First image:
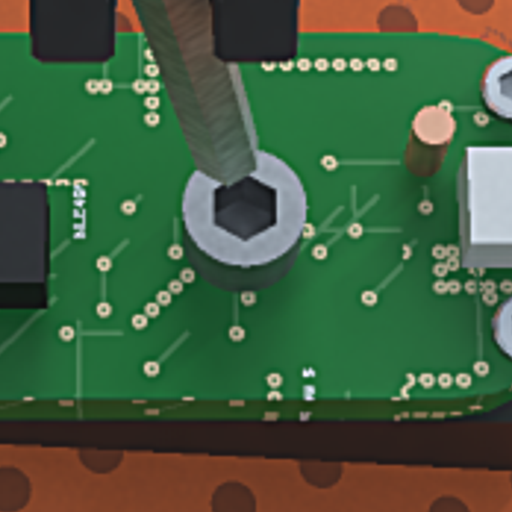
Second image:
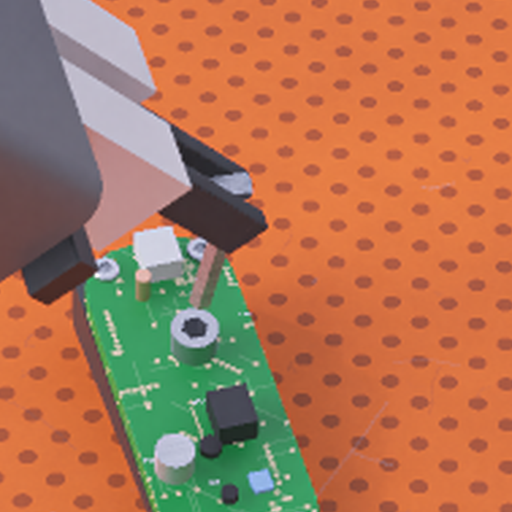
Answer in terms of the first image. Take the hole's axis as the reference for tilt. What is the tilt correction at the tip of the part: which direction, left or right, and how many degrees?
Left, 6°
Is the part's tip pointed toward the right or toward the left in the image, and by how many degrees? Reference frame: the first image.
Toward the right, 6°
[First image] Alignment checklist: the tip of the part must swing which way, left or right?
left
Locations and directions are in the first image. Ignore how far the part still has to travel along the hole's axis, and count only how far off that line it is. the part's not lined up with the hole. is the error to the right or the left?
to the left
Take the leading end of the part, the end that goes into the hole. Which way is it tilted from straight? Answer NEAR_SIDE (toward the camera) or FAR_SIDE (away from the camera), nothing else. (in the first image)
FAR_SIDE
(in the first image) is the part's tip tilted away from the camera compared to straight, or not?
yes
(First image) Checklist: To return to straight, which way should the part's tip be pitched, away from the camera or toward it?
The tip should be pitched 6° toward the camera.
